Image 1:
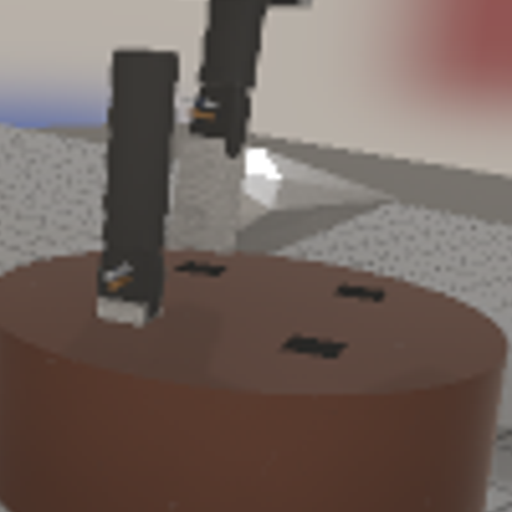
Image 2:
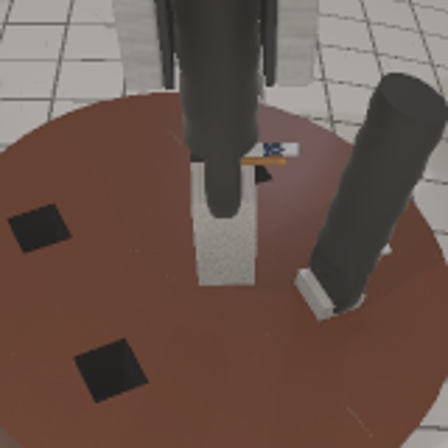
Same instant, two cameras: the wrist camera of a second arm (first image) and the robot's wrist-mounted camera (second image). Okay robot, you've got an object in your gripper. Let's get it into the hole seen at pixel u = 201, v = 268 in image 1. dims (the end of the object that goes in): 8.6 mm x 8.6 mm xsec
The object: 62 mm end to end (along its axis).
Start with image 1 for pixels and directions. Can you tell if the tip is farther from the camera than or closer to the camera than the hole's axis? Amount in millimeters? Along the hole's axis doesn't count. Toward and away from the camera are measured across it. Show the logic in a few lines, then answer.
Image 1: tip at [199, 248], hole at [201, 268]
Image 2: tip at [226, 263], hole at [110, 369]
Let g be the gap along the axis, d the offset away from image 1's camera, and s the offset to the right in image 1
s ≈ -0.7 mm
In image 1 it looks 3.7 mm out along the axis: 0.97 g + 0.23 d = 3.7
In image 2 it looks 17.6 mm across the axis (right is positive): -0.75 d - 0.67 s = 17.6
Solving: g = 9.2 mm, d = -22.8 mm
Answer: Closer, 22.8 mm

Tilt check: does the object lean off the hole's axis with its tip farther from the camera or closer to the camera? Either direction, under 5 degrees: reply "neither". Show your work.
If it were straight, the object would be seen about 78° from end-on
It's seen about 87° from end-on
Its rear end leans 87 - 78 = 9° farther from the camera, so its tip points closer to the camera
Answer: Closer

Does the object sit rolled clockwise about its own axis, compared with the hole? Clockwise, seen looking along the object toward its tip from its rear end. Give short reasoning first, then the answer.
Across its tip, its midline runs from [183, 245] to [216, 252]
Matched to the hole, that would run from [178, 245] to [221, 252]
So it's rolled about 26° clockwise
Answer: Yes

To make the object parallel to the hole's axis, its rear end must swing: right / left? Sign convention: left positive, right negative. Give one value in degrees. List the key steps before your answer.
Tip at [199, 248]
30 mm back along its center line: [225, 86]
If it were straight, that would be at [212, 84]
The difference has a component of 12.6 px right
At about 5.61 px/mm, that's 12.6 / 5.61 = 2.2 mm
Its rear end leans asin(2.2 / 30) = 4° that way, so its tip points left
Answer: 4

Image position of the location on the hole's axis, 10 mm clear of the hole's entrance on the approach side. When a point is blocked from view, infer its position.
[205, 221]

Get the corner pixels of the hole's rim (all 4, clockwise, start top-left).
[173, 270], [187, 261], [229, 267], [216, 276]

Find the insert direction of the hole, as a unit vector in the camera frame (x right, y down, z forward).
[-0.05, 0.97, 0.23]

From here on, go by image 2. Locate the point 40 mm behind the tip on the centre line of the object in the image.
[218, 71]

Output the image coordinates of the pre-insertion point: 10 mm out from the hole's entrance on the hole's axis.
[111, 335]

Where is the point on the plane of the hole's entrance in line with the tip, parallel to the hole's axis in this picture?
[218, 297]

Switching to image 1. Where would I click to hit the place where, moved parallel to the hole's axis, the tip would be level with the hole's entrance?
[195, 297]
